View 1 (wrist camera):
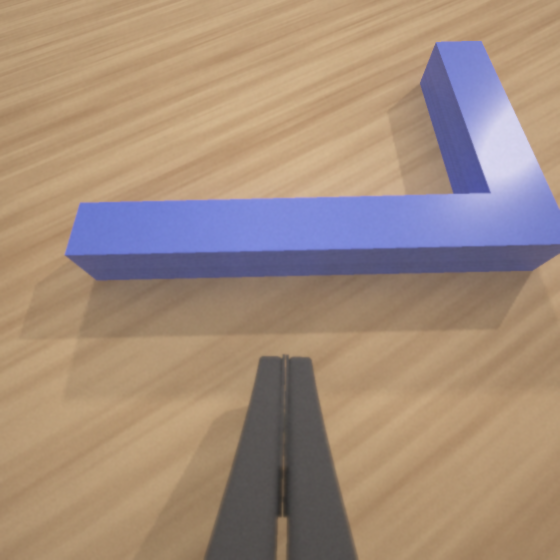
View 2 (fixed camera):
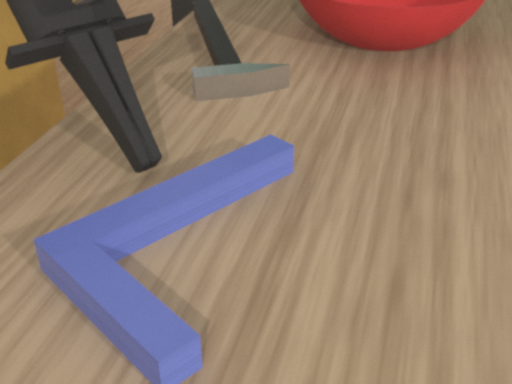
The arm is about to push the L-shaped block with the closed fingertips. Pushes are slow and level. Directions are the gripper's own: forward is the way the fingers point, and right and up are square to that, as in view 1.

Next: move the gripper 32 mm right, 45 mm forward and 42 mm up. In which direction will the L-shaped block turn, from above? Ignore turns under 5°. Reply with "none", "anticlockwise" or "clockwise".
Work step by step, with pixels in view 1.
The push goes from (285, 374) to (371, 214).
In view 1, it goes mostly up.
The center of mass is at (376, 194). Projected to the push's height, it's at (374, 198).
The push's line passes through the center of mass.
Pushing up, through the center of mass, slides it with almost no turn.
Answer: none
